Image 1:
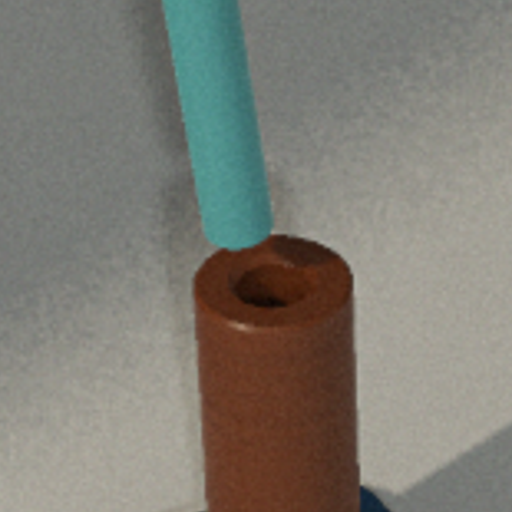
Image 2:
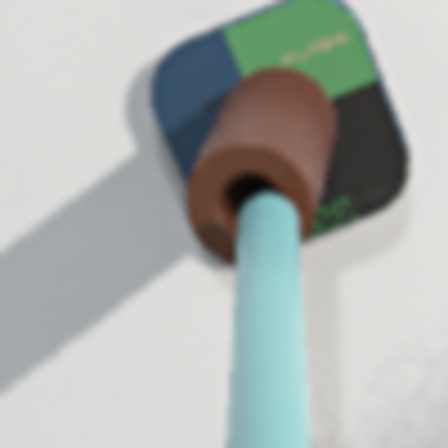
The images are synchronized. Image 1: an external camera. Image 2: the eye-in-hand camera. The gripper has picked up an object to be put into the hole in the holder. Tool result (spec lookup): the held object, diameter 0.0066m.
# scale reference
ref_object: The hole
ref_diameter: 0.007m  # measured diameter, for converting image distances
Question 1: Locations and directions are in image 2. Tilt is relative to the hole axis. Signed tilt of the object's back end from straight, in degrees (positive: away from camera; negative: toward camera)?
-6°
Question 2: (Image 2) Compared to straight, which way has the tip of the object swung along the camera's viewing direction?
Away from the camera
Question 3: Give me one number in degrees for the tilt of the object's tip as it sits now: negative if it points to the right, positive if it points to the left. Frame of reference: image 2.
+3°
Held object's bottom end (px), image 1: [239, 225]
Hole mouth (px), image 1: [272, 280]
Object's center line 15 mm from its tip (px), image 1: [217, 99]
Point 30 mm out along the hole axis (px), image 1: [260, 9]
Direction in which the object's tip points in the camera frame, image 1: [0.12, 0.75, 0.65]
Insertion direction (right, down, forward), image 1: [0.03, 0.81, 0.59]
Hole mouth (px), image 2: [249, 206]
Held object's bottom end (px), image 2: [268, 224]
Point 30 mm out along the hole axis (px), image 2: [219, 288]
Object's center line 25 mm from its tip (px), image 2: [268, 276]
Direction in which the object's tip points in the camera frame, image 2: [-0.02, -0.39, 0.92]
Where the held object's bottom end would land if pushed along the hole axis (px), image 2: [274, 208]
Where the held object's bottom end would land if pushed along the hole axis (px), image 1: [242, 281]
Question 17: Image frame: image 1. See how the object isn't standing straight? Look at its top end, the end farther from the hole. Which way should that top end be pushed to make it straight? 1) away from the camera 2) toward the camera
1
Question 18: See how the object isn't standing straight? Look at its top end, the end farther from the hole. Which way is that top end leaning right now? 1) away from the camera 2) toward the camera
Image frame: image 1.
2
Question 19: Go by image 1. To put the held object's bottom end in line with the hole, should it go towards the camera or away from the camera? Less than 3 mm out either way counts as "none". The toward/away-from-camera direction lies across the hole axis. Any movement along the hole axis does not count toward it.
none
